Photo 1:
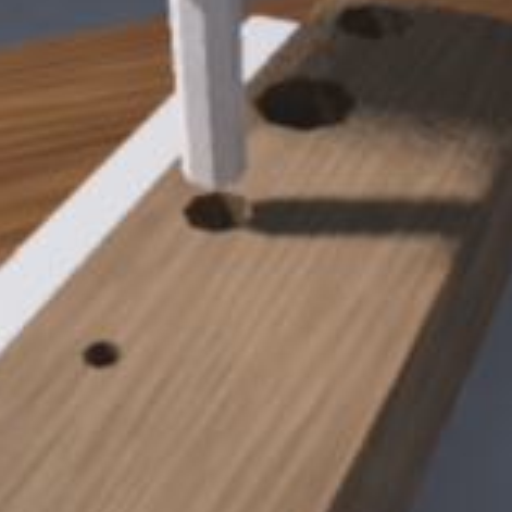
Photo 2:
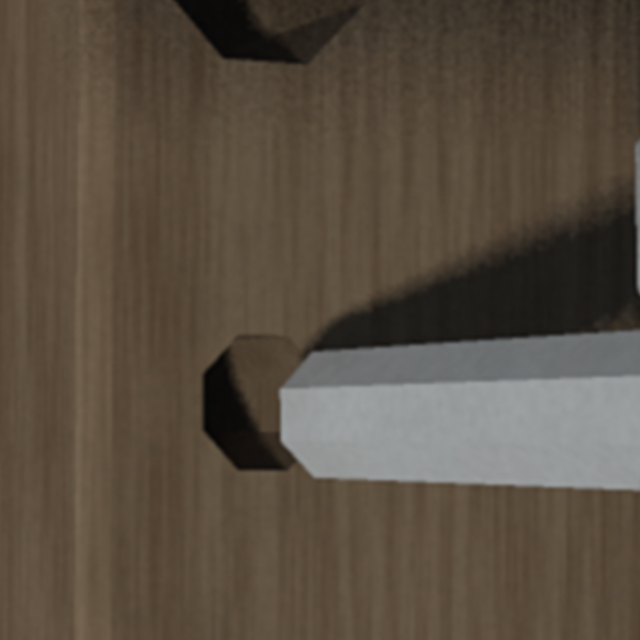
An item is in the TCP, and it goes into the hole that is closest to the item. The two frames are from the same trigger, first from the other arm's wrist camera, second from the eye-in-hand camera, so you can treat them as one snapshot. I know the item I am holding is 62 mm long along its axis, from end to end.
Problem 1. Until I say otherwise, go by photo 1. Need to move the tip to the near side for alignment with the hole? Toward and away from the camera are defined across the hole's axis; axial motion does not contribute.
no
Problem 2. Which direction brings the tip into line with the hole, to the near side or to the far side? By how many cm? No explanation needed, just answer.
far side, 0.1 cm
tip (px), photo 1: (215, 173)
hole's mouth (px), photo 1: (217, 211)
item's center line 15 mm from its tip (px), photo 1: (209, 77)
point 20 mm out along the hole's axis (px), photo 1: (210, 88)
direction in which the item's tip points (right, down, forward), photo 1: [0.00, 0.86, 0.52]
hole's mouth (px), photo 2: (263, 402)
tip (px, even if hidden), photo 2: (330, 414)
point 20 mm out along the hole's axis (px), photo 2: (448, 398)
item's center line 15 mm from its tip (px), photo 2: (480, 412)
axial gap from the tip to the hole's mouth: 0.7 cm
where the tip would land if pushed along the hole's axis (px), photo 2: (269, 415)
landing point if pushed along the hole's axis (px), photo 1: (218, 215)
